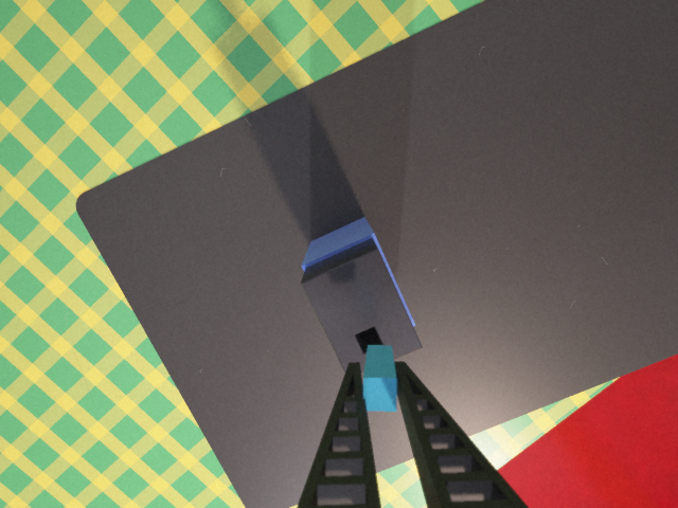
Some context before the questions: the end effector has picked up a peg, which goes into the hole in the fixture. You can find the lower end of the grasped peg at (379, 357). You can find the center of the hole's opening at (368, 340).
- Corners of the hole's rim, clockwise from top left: (354, 335), (374, 326), (383, 345), (363, 353)
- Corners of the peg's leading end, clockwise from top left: (367, 345), (391, 345), (392, 369), (367, 369)
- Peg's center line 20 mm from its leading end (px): (379, 370)
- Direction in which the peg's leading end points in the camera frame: [0.10, 0.02, 1.00]
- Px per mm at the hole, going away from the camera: 2.1
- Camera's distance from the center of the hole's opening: 19.4 cm
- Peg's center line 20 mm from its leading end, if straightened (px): (385, 382)
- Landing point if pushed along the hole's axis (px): (374, 334)

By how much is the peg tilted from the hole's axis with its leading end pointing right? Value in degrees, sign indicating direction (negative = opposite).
3

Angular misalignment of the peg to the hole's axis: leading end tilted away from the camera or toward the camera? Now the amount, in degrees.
Away, 13°

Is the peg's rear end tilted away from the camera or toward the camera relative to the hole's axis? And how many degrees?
Toward, 13°

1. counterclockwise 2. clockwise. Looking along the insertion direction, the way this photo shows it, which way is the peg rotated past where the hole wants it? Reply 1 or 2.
2

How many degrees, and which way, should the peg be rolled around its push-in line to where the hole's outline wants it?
24° counterclockwise.

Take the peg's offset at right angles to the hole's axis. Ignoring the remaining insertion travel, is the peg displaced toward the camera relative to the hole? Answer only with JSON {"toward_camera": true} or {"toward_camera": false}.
{"toward_camera": true}

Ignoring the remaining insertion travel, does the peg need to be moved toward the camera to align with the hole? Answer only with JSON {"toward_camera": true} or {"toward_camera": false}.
{"toward_camera": false}
